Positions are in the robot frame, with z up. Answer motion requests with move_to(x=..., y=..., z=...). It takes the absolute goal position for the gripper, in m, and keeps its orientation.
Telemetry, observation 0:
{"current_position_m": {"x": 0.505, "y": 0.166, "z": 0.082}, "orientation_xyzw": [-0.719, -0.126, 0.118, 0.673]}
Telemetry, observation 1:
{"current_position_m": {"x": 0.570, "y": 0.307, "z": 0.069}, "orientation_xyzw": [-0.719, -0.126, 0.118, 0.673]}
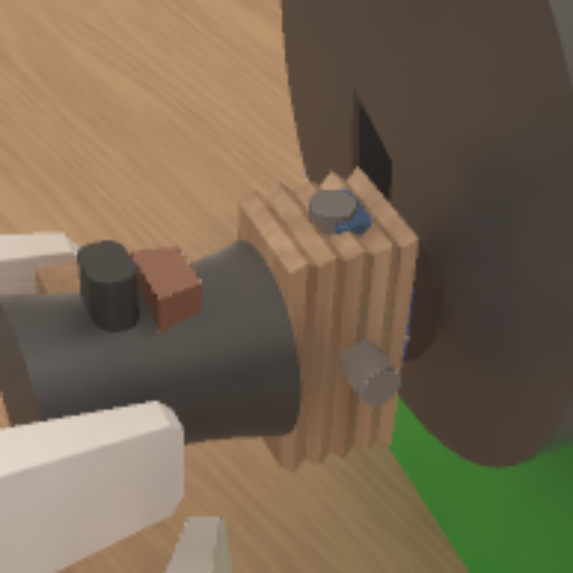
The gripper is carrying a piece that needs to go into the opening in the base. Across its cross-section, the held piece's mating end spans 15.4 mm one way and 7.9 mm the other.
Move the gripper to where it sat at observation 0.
move_to(x=0.505, y=0.166, z=0.082)
